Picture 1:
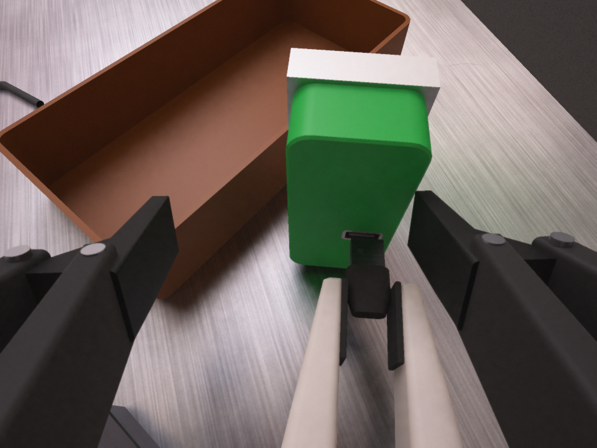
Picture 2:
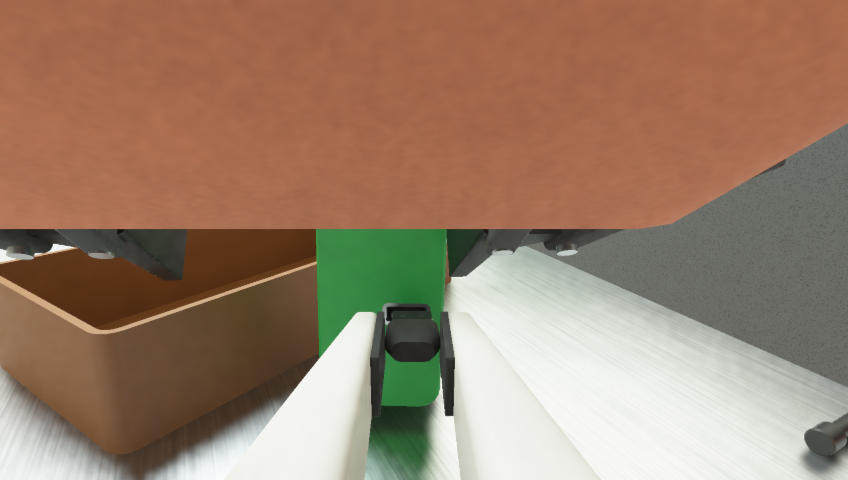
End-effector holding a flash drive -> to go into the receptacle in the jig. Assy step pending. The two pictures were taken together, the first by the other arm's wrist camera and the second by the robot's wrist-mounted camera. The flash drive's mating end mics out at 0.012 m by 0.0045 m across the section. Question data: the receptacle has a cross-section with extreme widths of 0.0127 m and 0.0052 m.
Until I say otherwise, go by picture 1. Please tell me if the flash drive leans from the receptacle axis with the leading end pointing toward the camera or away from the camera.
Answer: Away
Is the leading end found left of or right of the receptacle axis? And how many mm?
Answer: 2 mm right
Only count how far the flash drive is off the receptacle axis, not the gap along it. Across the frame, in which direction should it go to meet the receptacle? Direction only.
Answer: left
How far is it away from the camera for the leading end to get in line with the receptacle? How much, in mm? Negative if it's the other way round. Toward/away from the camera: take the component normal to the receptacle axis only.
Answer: -1
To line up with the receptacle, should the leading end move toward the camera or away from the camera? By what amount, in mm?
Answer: 1 mm toward
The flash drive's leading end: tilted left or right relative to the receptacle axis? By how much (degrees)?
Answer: 1.5° left
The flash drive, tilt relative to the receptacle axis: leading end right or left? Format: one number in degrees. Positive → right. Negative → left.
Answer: -1.5
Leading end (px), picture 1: (366,241)
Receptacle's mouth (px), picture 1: (362,236)
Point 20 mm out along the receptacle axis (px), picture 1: (361,286)
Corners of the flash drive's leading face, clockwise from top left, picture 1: (351,237), (383,239), (381,245), (349,243)
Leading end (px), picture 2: (411,317)
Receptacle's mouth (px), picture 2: (406,314)
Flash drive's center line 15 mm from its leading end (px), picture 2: (412,333)
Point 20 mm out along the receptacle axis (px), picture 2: (405,343)
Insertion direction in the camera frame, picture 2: [0.00, -0.27, 0.96]
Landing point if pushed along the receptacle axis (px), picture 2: (411,315)
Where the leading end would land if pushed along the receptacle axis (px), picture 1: (366,236)
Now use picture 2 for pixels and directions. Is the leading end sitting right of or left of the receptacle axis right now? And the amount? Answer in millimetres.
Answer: 2 mm right
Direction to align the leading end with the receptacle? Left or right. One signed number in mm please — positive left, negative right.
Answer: 2
